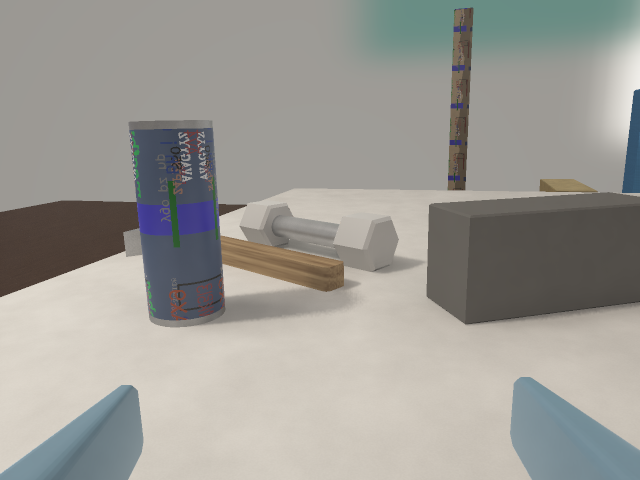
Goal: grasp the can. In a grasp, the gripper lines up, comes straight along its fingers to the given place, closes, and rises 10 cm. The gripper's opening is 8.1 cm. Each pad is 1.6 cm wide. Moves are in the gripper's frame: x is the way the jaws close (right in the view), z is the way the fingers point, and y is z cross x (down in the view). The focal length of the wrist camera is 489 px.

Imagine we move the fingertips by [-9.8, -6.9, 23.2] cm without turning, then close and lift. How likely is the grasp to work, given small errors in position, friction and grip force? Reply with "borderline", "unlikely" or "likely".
likely
